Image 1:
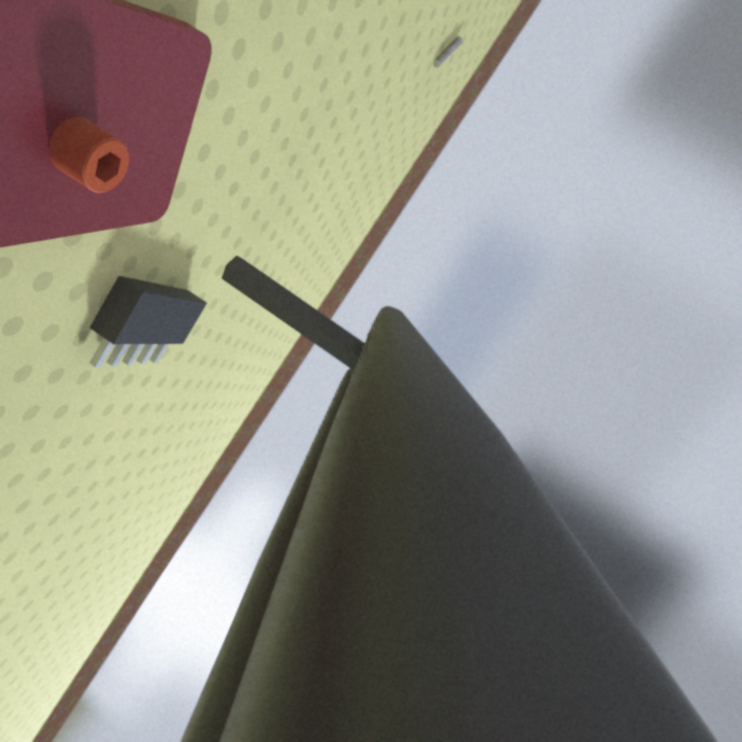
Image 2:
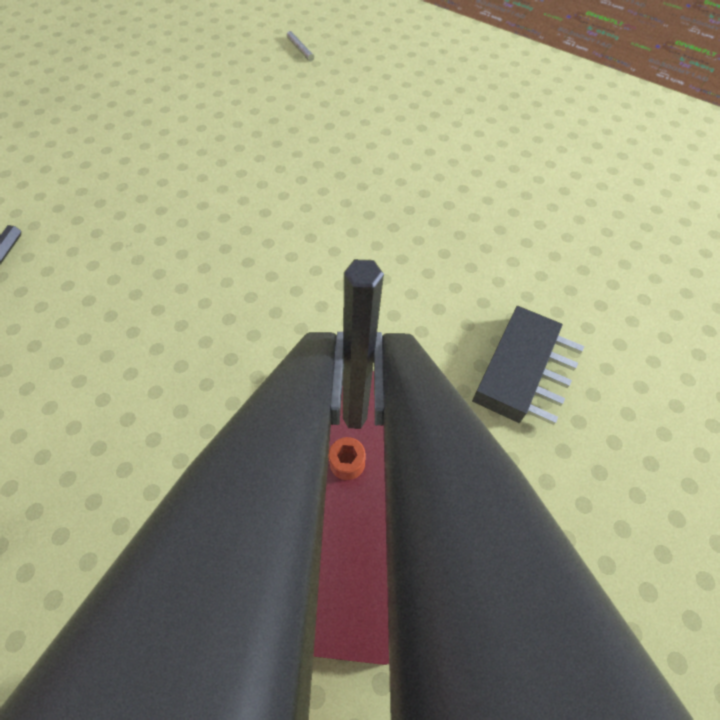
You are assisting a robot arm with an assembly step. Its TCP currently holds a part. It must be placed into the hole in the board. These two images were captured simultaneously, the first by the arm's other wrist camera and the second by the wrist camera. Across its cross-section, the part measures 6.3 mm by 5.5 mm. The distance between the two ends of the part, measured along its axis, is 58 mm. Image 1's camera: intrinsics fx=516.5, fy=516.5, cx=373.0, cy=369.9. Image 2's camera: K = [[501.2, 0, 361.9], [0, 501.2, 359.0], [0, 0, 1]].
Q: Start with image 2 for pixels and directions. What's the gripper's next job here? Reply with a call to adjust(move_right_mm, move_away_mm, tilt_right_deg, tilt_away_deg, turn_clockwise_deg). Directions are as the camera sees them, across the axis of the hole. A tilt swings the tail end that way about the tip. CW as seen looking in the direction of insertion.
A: adjust(-2.7, 1.9, -2, 0, 5)
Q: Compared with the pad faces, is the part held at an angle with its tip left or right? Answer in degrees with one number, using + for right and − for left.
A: -2
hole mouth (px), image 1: (108, 167)
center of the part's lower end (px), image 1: (230, 267)
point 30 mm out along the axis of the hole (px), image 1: (230, 246)
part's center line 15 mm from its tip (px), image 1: (293, 310)
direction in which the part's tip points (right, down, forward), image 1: [-0.82, -0.57, 0.05]
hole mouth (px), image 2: (346, 454)
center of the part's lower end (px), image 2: (354, 419)
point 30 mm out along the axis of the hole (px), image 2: (343, 416)
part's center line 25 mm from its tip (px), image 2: (357, 372)
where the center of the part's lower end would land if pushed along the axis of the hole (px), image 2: (356, 459)
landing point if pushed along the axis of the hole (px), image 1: (99, 181)
